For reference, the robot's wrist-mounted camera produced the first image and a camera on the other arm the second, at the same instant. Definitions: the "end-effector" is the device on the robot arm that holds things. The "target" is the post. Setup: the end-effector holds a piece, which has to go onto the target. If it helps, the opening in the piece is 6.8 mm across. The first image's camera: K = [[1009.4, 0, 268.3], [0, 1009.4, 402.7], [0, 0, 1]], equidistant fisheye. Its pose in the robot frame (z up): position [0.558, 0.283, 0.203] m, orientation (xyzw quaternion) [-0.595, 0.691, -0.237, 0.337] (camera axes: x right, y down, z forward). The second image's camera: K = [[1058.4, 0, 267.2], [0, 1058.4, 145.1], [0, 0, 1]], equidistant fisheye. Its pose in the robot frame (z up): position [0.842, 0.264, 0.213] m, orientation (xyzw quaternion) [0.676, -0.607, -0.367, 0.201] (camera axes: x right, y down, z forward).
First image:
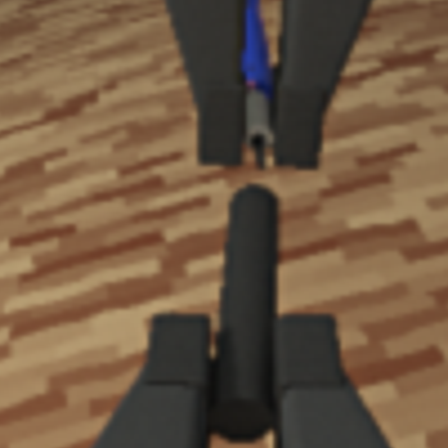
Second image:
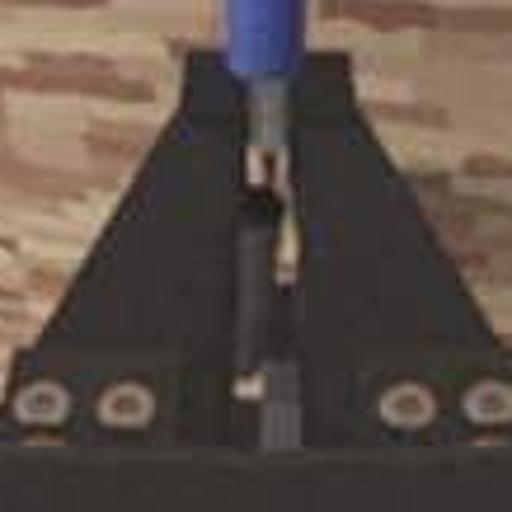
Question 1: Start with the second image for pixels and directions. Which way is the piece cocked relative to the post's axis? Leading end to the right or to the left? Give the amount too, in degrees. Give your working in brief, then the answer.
Leading end at [259, 204]
50 mm back along its center line: [240, 353]
If it were straight, that would be at [264, 360]
The difference has a component of 23.8 px to the left
At about 5.12 px/mm, that's 23.8 / 5.12 = 4.6 mm
Its rear end leans asin(4.6 / 50) = 5° that way, so its leading end points to the right
=> 5° right
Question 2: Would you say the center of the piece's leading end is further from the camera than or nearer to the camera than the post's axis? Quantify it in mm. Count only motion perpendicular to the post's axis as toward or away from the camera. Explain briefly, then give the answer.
The second image: leading end at [259, 204], post at [269, 184]
The first image: leading end at [254, 204], post at [262, 166]
Let g be the gap along the axis, d the offset away from the second image's camera, and s the offset to the right in the second image
s ≈ -1.6 mm
In the second image it looks 3.2 mm out along the axis: 0.62 g - 0.78 d - 0.01 s = 3.2
In the first image it looks 6.6 mm out along the axis: 0.5 g + 0.85 d + 0.17 s = 6.6
Solving: g = 8.8 mm, d = 2.9 mm
=> 2.9 mm further
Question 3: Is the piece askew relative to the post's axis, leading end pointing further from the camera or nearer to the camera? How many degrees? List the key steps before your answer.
Leading end at [259, 204]
50 mm back along its center line: [240, 353]
If it were straight, that would be at [264, 360]
The difference has a component of 6.4 px further from the camera
At about 4.44 px/mm, that's 6.4 / 4.44 = 1.4 mm
Its rear end leans asin(1.4 / 50) = 2° that way, so its leading end points nearer to the camera
=> 2° nearer
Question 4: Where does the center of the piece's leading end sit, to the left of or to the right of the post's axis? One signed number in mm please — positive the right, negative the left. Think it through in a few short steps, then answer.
Leading end at [259, 204], post at [269, 184]
Gap along the axis ≈ 8.8 mm
Pushed straight on, it lands at [258, 168]
Its miss has a component of 10.8 px to the left
Scale that way ≈ 6.7 px/mm
Offset = 10.8 / 6.7 = 1.6 mm
=> -1.6
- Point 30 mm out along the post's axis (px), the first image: [274, 259]
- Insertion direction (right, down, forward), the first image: [-0.07, -0.68, 0.73]
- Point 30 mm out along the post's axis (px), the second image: [271, 293]
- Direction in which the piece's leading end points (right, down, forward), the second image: [0.08, -0.63, -0.77]
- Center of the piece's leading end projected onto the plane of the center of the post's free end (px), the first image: [252, 179]
